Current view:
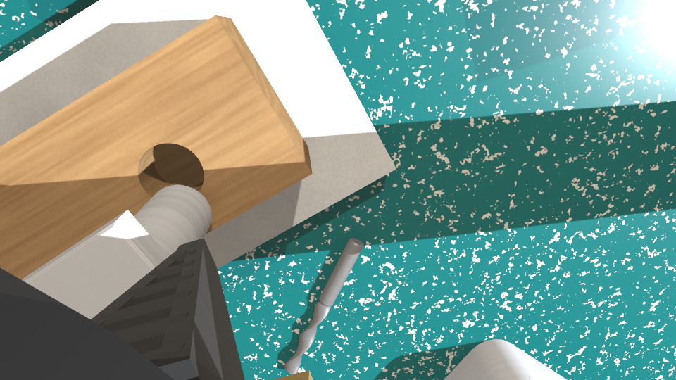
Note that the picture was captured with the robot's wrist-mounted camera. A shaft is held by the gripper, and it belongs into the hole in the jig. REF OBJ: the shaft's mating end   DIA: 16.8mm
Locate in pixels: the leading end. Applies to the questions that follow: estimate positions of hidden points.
x=182, y=211
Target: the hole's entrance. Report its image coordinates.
x=171, y=174
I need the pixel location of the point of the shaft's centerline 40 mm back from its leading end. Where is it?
x=124, y=290
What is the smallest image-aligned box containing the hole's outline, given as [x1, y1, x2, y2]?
[137, 143, 203, 204]
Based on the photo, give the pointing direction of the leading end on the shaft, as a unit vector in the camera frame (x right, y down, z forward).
[-0.03, -0.34, 0.94]
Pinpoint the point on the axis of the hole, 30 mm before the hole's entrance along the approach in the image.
x=137, y=215
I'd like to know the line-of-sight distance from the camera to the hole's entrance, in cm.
13.6 cm
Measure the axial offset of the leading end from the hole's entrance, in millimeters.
3.3 mm
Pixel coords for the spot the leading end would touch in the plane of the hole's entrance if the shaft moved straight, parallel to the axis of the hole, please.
x=184, y=207
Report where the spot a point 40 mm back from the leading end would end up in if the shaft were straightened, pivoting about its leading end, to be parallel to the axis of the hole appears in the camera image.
x=137, y=287
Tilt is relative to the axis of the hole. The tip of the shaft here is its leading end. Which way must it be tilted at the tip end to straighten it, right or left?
left
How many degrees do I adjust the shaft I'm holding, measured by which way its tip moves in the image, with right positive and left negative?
-4°
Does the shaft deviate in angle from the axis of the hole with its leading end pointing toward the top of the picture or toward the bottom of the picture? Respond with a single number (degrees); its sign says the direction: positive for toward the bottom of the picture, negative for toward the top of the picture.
-1
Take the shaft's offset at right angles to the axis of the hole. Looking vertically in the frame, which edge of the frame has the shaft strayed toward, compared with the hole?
The bottom edge
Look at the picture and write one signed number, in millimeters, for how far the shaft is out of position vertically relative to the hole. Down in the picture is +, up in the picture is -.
+9.8 mm
